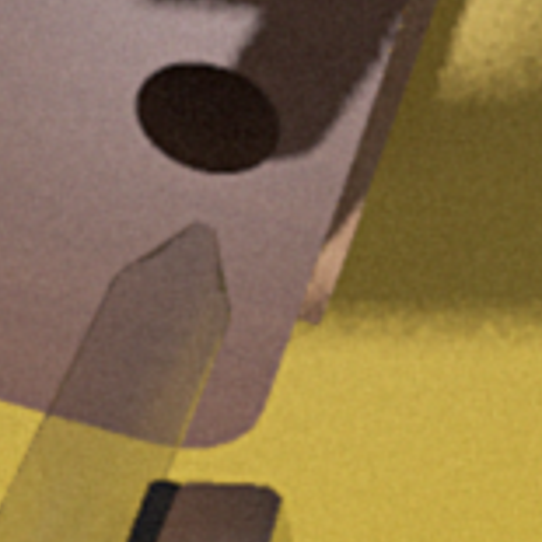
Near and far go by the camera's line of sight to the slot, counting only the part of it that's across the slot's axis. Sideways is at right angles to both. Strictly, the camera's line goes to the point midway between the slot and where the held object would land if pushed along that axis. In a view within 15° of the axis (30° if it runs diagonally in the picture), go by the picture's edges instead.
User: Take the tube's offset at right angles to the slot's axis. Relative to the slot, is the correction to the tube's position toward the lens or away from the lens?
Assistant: Toward the lens
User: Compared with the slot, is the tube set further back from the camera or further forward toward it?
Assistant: Further back
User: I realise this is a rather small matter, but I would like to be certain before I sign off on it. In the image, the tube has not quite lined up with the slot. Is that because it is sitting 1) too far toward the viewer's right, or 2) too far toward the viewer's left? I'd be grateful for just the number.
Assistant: 1
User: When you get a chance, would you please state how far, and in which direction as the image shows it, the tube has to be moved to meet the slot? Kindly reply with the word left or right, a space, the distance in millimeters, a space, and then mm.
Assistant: left 3.3 mm
